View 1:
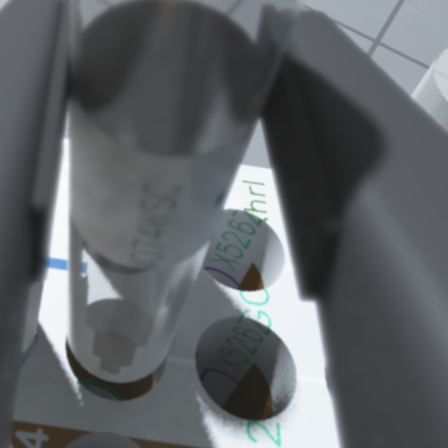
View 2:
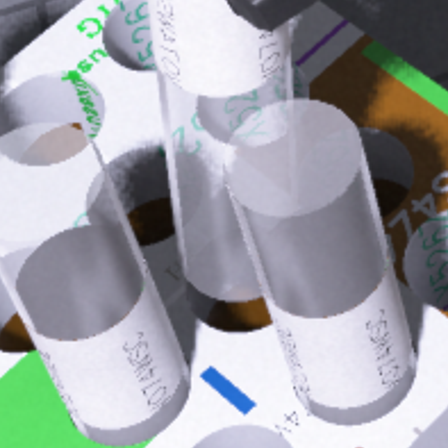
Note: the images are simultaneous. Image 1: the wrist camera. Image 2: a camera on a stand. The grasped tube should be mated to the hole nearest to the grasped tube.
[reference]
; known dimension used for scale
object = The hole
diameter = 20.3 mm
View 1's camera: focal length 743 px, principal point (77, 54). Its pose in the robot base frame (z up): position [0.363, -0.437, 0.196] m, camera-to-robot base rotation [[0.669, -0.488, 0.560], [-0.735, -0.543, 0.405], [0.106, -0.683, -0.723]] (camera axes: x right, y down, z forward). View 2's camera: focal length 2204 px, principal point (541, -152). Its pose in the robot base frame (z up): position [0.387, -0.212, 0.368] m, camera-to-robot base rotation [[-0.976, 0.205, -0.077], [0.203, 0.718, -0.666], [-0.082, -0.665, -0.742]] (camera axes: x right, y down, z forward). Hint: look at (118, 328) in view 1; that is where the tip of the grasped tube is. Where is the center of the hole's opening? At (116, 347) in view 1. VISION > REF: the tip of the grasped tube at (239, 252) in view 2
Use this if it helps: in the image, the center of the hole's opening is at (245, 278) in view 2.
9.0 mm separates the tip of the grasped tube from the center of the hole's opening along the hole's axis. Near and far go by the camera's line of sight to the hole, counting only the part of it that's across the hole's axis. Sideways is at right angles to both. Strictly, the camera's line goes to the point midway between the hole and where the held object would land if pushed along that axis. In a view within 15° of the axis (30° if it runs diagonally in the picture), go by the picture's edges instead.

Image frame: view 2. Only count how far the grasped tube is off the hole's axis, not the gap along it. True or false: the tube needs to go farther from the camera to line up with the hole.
True
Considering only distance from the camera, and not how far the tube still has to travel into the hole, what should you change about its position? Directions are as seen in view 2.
Move it farther from the camera
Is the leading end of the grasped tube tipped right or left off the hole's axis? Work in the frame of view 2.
Left
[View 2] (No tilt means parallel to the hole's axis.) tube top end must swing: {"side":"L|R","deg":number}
{"side":"L","deg":8}
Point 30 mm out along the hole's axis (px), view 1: (142, 275)
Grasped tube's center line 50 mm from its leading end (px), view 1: (141, 211)
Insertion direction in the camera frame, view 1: [-0.11, 0.68, 0.72]
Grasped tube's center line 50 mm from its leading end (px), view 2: (223, 62)
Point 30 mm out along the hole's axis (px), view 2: (210, 179)
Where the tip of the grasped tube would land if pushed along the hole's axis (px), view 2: (249, 281)
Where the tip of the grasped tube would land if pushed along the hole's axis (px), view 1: (112, 347)
